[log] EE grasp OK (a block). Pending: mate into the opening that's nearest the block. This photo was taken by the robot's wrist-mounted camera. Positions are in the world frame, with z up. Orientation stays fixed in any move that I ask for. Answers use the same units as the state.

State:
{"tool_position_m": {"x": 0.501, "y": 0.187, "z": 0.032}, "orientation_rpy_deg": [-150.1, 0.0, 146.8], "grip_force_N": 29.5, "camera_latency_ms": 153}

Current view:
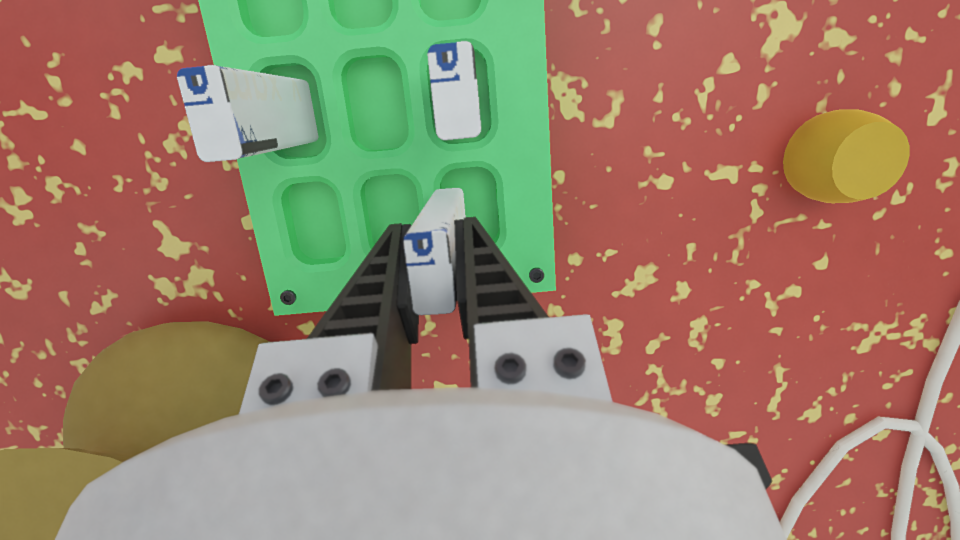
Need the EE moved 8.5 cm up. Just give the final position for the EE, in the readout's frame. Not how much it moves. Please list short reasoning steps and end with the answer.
Now at {"x": 0.501, "y": 0.187, "z": 0.032}
Move by {"x": 0.000, "y": 0.000, "z": 0.085}
x: 0.501 + 0.000 = 0.501
y: 0.187 + 0.000 = 0.187
z: 0.032 + 0.085 = 0.117
=> {"x": 0.501, "y": 0.187, "z": 0.117}
